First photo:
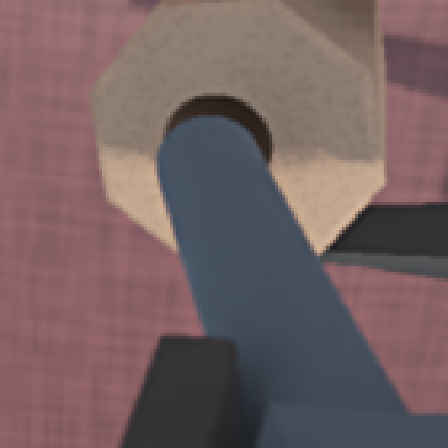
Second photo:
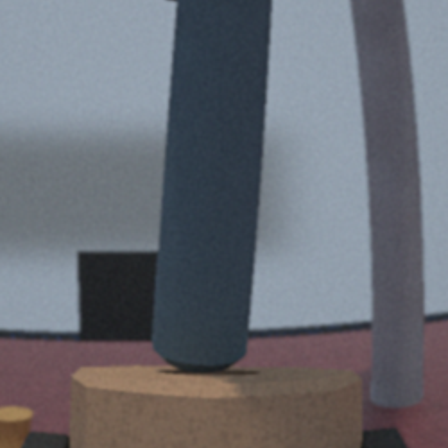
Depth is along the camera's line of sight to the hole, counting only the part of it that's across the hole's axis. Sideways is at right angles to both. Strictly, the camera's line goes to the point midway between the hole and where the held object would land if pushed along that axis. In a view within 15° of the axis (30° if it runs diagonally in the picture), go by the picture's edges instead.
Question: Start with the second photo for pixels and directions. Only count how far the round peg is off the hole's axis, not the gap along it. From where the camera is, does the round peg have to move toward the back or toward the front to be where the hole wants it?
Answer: front

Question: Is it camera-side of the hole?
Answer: No.

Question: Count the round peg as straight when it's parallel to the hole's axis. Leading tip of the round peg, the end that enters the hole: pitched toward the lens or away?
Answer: Away

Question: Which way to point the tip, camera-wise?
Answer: Toward the camera.

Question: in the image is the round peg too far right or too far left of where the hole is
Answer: too far left

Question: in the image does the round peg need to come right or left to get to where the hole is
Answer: right

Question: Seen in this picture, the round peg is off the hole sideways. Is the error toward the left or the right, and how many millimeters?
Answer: Toward the left, 1.8 mm

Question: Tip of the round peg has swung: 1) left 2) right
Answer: 1

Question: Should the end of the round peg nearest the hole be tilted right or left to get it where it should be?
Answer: right
